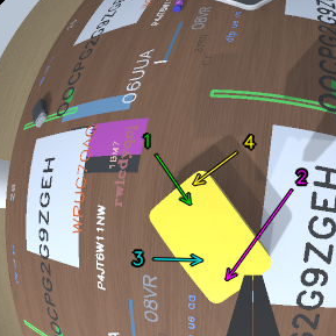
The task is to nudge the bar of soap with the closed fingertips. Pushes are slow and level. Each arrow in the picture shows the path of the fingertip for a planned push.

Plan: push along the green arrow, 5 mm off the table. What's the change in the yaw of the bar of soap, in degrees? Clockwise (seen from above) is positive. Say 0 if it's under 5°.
0
